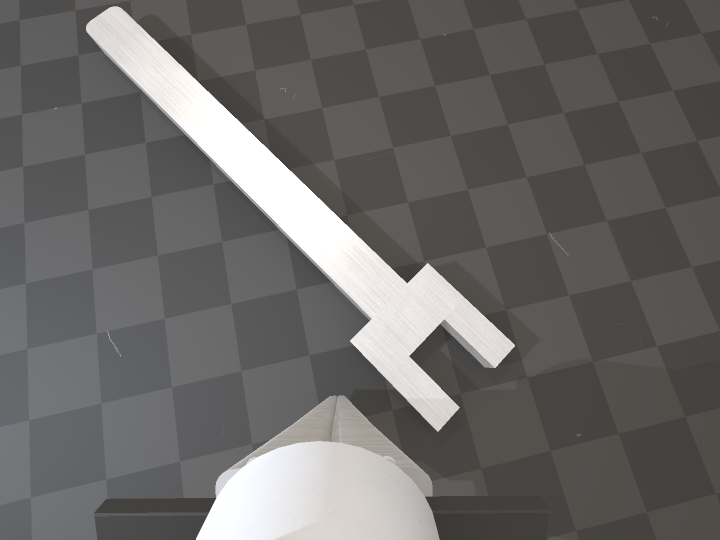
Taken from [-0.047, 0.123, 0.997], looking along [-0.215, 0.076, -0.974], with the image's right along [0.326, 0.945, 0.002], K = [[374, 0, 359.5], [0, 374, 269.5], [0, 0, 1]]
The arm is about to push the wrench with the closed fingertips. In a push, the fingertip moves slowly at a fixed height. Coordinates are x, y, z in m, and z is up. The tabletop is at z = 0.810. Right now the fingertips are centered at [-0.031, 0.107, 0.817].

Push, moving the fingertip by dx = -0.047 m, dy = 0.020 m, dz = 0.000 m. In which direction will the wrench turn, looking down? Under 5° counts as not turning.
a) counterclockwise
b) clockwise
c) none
c

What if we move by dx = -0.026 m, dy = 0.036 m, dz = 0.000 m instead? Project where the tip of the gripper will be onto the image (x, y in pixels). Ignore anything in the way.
[391, 324]
